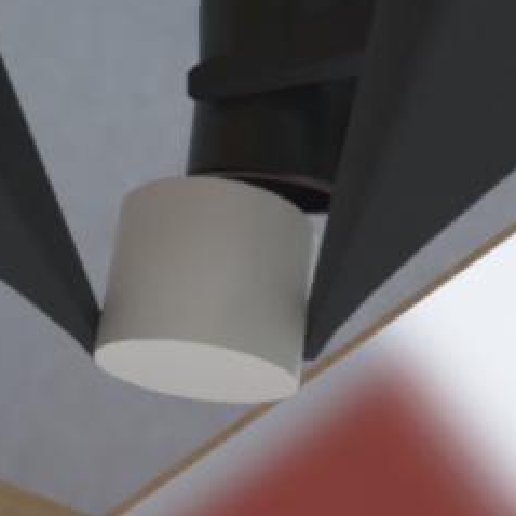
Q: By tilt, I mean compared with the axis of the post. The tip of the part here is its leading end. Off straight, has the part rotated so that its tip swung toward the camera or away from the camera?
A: Away from the camera
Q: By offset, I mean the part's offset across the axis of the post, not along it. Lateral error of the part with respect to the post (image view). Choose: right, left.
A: Left
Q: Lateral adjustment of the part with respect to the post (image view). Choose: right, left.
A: Right
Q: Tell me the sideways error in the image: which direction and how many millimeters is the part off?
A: Left, 8.3 mm
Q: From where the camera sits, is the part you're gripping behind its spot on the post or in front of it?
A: In front
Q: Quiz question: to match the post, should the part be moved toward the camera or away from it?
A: Away from it
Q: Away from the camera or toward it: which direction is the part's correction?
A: Away from the camera.
